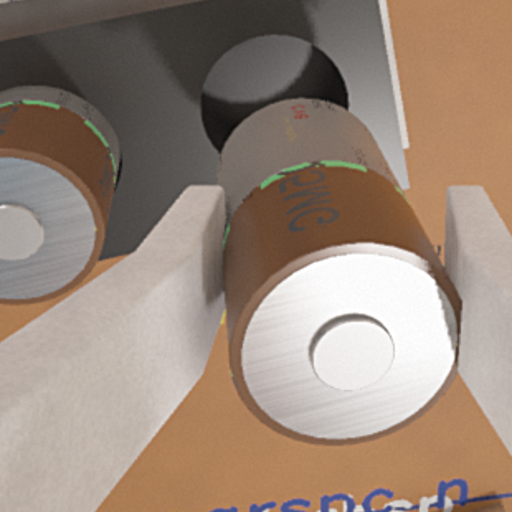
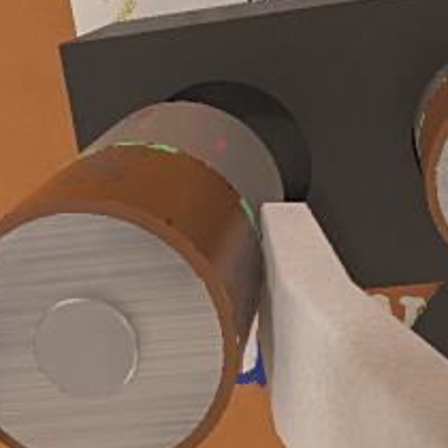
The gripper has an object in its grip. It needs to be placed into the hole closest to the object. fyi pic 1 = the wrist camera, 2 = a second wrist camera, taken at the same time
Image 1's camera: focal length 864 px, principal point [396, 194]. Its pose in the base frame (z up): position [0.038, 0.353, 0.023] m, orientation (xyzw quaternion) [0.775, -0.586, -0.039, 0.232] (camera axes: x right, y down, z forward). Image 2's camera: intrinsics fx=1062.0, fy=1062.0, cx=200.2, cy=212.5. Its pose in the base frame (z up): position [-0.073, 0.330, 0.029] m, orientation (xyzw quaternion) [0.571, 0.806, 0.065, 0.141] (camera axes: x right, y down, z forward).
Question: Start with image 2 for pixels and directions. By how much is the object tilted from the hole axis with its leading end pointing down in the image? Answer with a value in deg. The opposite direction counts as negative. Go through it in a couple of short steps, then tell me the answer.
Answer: Leading end at [183, 201]
50 mm back along its center line: [111, 309]
If it were straight, that would be at [111, 309]
The difference has a component of 0.0 px up in the image
At about 7.96 px/mm, that's 0.0 / 7.96 = 0.0 mm
Its tail end leans asin(0.0 / 50) = 0° that way
Answer: 0

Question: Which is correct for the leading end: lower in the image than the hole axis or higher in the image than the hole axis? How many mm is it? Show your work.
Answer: Leading end at [183, 201], hole at [222, 168]
Gap along the axis ≈ 35.7 mm
Pushed straight in, it lands at [214, 154]
Its miss has a component of 13.6 px up in the image
Scale that way ≈ 5.0 px/mm
Offset = 13.6 / 5.0 = 2.7 mm
Answer: higher, 2.7 mm

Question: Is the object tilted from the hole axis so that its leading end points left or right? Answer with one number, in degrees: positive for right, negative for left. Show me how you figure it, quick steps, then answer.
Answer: Leading end at [183, 201]
50 mm back along its center line: [111, 309]
If it were straight, that would be at [111, 309]
The difference has a component of 0.0 px left
At about 8.28 px/mm, that's 0.0 / 8.28 = 0.0 mm
Its tail end leans asin(0.0 / 50) = 0° that way
Answer: 0
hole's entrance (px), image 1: [276, 107]
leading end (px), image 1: [301, 177]
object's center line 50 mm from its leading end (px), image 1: [339, 308]
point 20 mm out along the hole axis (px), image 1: [284, 137]
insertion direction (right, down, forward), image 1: [-0.21, -0.41, 0.89]
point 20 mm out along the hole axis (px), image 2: [207, 194]
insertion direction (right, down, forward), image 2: [0.15, -0.26, 0.95]
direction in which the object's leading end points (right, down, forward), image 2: [0.15, -0.26, 0.95]
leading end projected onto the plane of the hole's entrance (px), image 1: [283, 118]

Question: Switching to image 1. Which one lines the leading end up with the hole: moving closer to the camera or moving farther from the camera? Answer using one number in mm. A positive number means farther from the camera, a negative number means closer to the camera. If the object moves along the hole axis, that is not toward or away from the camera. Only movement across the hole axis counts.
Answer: -3.0
